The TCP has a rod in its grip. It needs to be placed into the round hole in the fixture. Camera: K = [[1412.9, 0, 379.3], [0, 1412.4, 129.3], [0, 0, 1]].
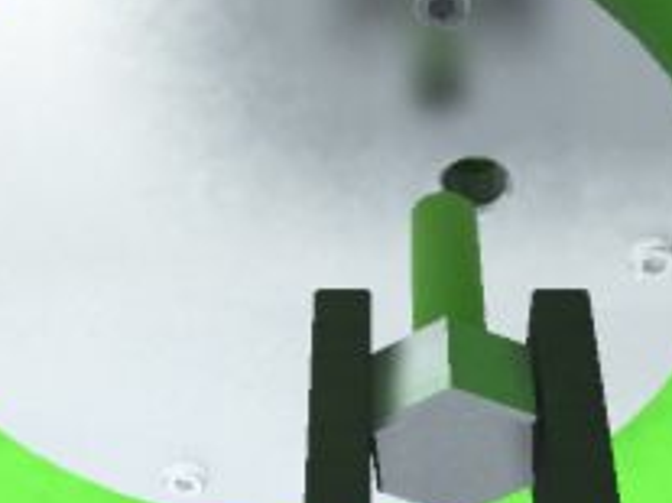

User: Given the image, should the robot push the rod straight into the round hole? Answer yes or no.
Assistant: No. Swing the rod's tail end 4 degrees farther from the camera, pivoting on its tip. Move the rod 3.3 mm right and 4.9 mm farther from the camera. Then slide it straight in.
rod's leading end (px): (443,218)
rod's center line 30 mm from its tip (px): (454,446)
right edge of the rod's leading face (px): (477,216)
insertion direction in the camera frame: [0.02, -0.62, 0.78]
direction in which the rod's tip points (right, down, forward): [0.01, -0.57, 0.82]
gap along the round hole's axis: 10.4 mm
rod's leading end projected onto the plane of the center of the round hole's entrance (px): (441,152)
